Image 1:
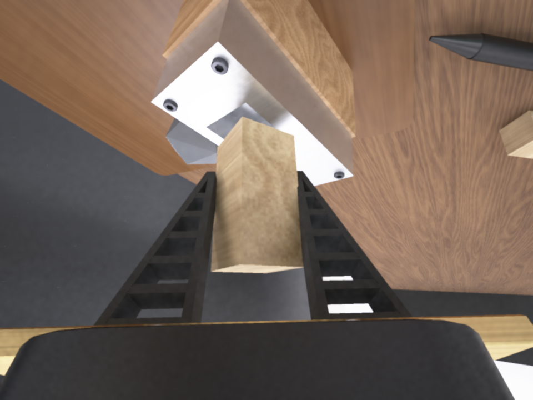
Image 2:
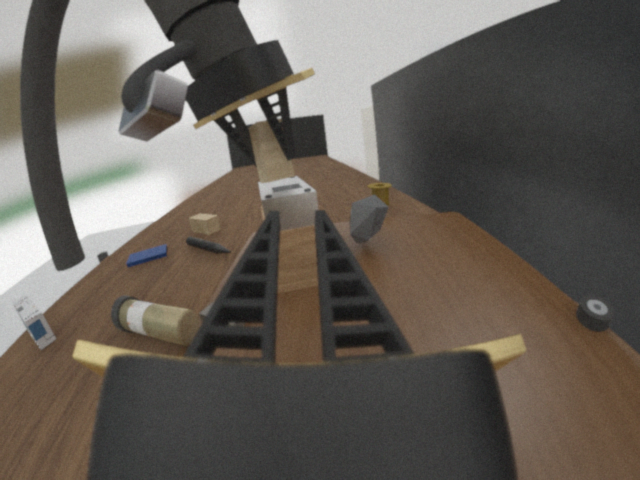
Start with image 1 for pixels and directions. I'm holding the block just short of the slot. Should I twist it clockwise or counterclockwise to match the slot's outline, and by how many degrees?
Clockwise, 17.4 degrees.
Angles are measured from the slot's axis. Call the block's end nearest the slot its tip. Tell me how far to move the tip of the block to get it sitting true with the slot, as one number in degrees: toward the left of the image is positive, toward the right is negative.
-7.4°
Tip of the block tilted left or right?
Left
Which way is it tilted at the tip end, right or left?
left
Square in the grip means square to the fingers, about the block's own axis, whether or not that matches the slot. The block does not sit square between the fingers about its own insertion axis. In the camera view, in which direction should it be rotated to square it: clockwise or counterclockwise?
Counterclockwise
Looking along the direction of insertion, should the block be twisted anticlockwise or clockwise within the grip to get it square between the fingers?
anticlockwise
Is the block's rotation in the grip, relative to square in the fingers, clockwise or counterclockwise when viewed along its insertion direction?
Clockwise
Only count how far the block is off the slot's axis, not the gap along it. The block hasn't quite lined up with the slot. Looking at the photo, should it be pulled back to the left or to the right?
It should be pulled back to the left.
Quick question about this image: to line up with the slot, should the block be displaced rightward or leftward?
It should be displaced leftward.
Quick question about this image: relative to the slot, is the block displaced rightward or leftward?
It's displaced rightward.
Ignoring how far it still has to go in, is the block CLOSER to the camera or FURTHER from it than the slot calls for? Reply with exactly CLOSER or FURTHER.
CLOSER
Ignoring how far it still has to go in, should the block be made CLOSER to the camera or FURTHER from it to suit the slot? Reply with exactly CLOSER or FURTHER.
FURTHER
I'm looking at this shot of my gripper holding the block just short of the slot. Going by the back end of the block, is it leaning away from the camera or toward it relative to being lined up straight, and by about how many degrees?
Away from the camera, 1.8°
